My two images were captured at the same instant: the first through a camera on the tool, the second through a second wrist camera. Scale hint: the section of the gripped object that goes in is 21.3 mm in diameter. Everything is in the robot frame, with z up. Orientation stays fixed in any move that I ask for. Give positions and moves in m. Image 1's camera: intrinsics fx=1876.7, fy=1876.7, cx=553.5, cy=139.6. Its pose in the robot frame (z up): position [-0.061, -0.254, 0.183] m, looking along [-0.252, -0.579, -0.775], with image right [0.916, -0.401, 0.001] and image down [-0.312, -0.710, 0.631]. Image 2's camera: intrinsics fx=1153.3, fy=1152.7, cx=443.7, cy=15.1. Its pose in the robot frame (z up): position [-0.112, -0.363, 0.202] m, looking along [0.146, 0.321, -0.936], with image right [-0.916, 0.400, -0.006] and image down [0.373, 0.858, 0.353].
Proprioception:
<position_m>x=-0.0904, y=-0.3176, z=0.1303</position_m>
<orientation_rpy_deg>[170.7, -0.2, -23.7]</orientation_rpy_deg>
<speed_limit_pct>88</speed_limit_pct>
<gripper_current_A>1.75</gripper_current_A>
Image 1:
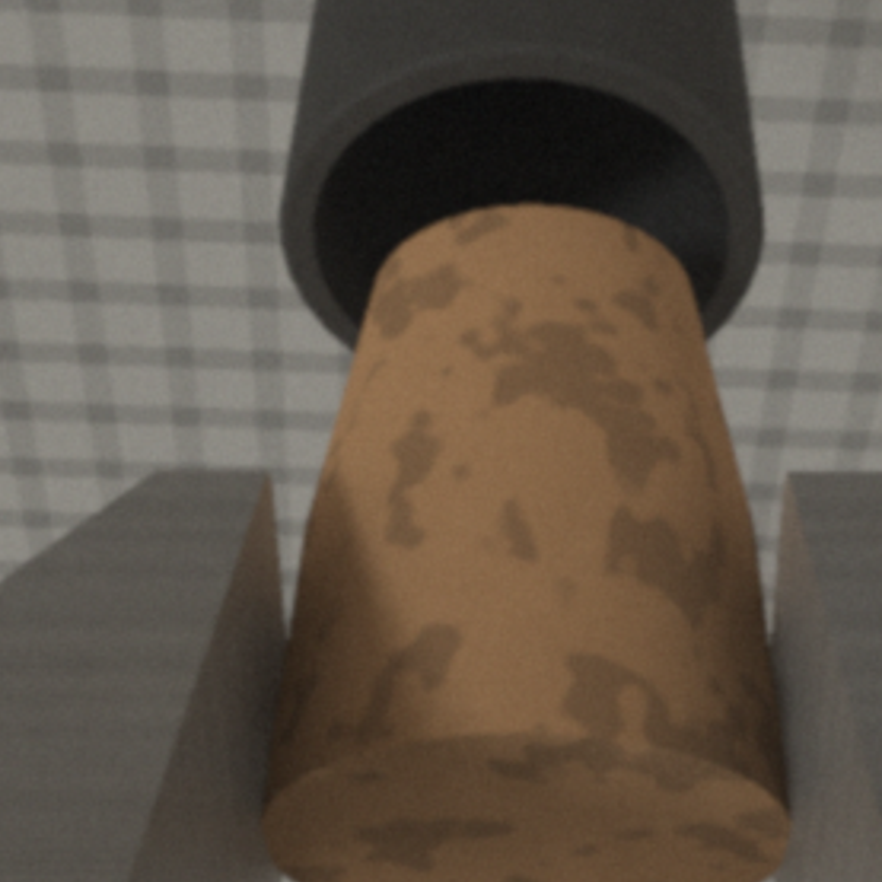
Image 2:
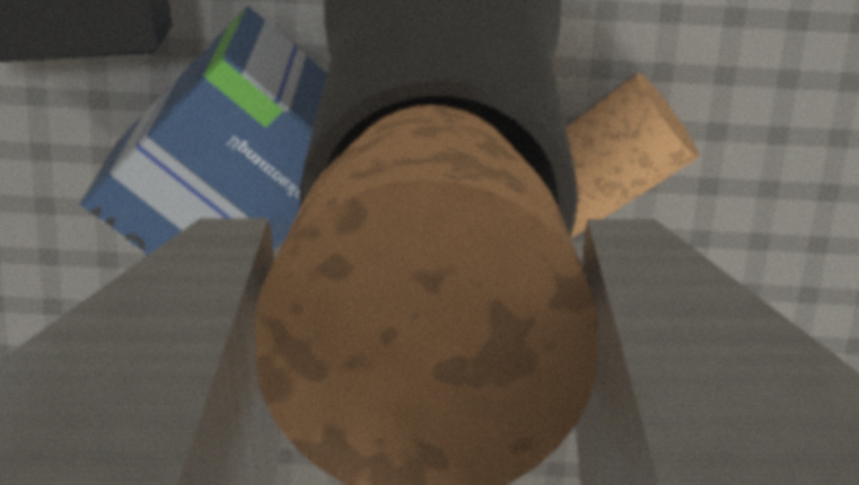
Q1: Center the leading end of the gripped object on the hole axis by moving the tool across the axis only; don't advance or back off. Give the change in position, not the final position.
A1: x=0.0004, y=0.0023, z=0.0000

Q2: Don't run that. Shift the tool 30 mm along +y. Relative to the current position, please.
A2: x=0.0000, y=0.0300, z=0.0000

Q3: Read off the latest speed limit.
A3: 88%
